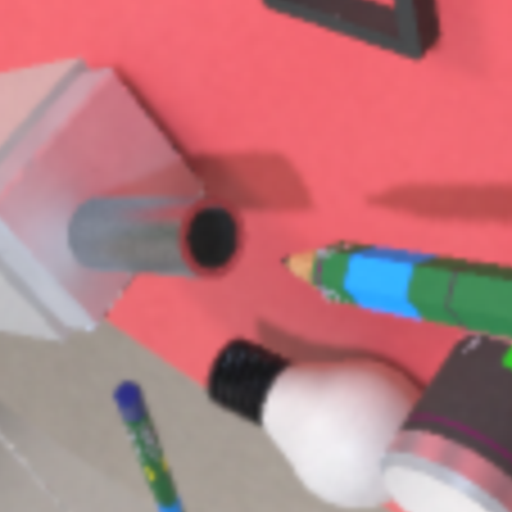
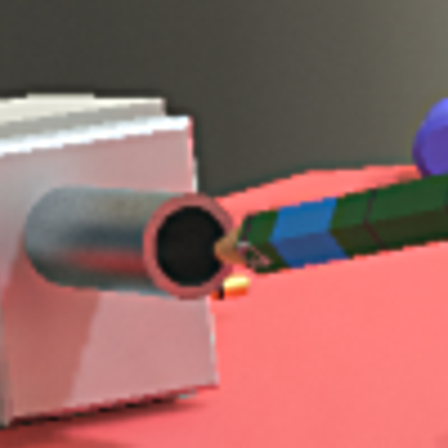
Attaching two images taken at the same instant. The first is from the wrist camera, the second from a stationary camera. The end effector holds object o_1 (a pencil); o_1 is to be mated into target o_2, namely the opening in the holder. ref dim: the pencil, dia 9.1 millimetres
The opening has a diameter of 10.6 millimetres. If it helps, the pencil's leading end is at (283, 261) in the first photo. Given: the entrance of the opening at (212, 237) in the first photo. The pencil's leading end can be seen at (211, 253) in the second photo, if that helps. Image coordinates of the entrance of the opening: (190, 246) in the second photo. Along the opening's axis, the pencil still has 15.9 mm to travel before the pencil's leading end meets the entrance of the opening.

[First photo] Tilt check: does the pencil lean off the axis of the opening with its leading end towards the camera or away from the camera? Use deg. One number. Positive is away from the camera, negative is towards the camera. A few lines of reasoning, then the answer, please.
If it were straight, the pencil would be seen about 37° from end-on
It's seen about 31° from end-on
Its back end leans 37 - 31 = 6° towards the camera, so its leading end points away from the camera
Final answer: 6
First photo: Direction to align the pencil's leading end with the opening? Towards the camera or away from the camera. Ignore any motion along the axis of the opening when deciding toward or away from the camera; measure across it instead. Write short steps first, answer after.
The first photo: leading end at (283, 261), opening at (212, 237)
The second photo: leading end at (211, 253), opening at (190, 246)
Let g be the gap along the axis, d the offset away from the first photo's camera, and s the offset downward in the first photo
s ≈ 3.2 mm
In the first photo it looks 11.5 mm out along the axis: 0.56 g + 0.83 d - 0.01 s = 11.5
In the second photo it looks 2.6 mm out along the axis: 0.42 g - 0.54 d - 0.73 s = 2.6
Solving: g = 15.9 mm, d = 3.2 mm
Final answer: towards
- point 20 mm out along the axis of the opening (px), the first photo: (284, 240)
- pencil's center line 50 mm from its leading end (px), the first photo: (476, 295)
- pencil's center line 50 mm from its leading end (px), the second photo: (400, 216)
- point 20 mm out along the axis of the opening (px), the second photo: (257, 252)
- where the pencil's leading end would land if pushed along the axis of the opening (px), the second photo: (159, 248)
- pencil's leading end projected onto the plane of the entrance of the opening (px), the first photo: (227, 257)
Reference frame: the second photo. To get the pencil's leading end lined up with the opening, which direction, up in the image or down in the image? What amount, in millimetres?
up, 0.6 mm
